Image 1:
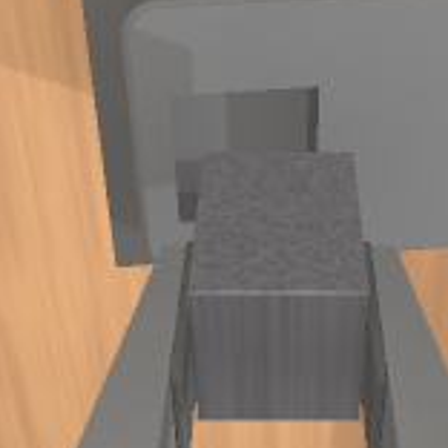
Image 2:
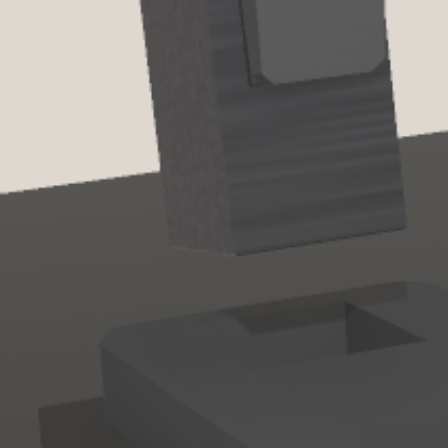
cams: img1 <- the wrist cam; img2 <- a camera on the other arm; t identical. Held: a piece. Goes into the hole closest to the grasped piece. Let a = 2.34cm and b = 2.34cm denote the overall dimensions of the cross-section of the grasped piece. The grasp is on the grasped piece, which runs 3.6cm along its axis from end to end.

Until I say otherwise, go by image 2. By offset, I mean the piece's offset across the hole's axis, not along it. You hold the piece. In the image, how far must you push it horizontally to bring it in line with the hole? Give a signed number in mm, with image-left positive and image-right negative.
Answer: -1 mm

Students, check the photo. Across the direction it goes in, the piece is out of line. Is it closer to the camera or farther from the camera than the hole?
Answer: Closer

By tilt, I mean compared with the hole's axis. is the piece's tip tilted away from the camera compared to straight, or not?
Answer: no

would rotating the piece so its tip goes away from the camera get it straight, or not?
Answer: yes

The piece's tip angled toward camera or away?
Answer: toward

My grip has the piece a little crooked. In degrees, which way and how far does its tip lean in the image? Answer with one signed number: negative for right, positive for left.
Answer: -3.6°

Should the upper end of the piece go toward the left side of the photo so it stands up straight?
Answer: No

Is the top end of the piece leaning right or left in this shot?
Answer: Left.
